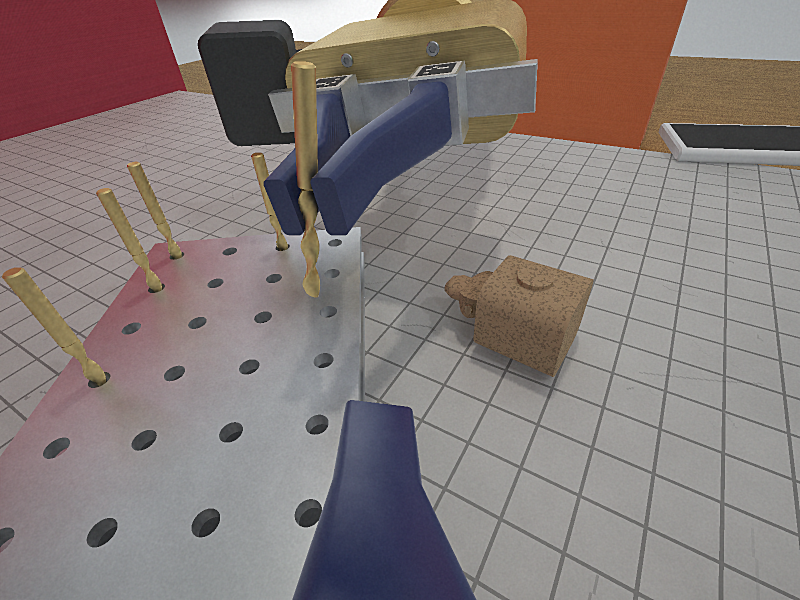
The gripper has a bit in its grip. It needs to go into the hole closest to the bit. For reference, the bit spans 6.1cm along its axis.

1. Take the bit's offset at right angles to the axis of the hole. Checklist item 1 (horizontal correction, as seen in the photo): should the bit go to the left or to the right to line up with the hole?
Left
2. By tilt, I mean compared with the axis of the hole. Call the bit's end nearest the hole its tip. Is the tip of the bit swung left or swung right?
It's swung left.
